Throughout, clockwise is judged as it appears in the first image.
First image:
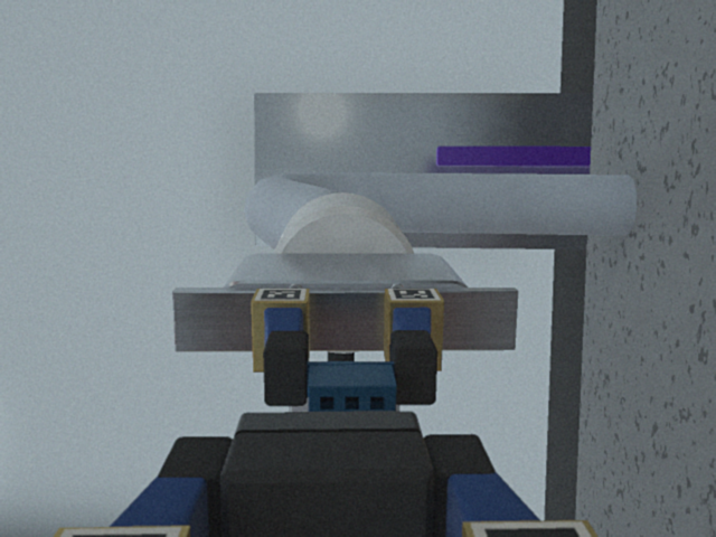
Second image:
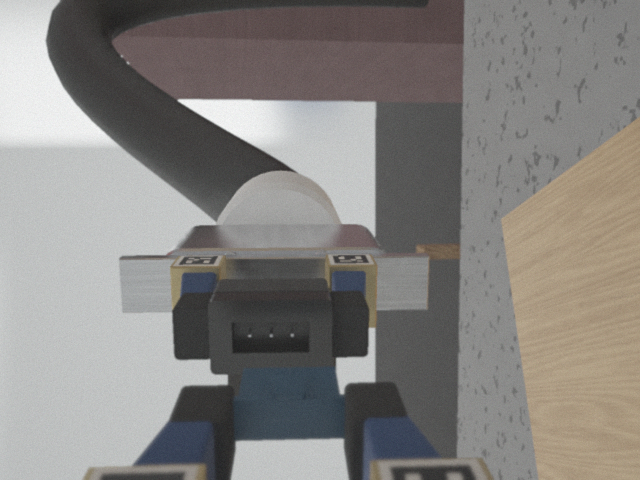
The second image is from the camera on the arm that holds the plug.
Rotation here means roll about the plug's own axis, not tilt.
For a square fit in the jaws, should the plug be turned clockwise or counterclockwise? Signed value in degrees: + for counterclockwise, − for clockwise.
0
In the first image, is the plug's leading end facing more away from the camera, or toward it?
toward
